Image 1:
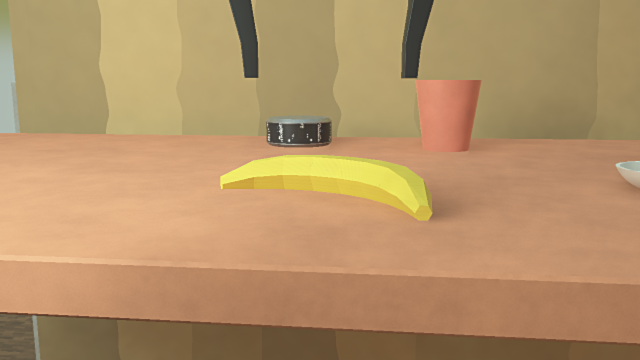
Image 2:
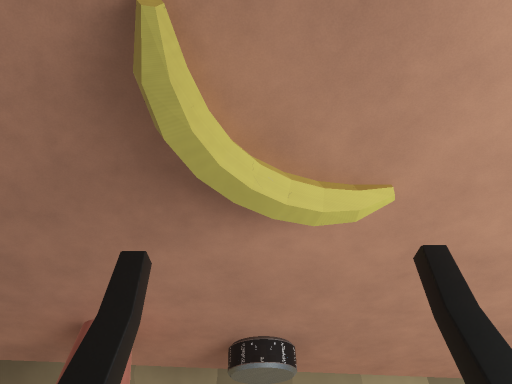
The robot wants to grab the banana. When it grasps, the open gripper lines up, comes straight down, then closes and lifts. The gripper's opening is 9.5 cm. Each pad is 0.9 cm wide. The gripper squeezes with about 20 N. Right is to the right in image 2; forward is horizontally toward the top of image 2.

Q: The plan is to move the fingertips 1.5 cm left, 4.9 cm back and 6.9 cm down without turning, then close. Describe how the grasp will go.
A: A finger hits the banana on the way in.

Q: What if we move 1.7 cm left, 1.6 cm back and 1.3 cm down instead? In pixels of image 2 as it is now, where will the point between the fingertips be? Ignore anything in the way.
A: (238, 248)

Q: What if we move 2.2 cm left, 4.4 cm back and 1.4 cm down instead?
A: (230, 279)

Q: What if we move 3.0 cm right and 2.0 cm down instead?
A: (356, 209)

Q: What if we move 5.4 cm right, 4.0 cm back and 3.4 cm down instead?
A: (380, 235)
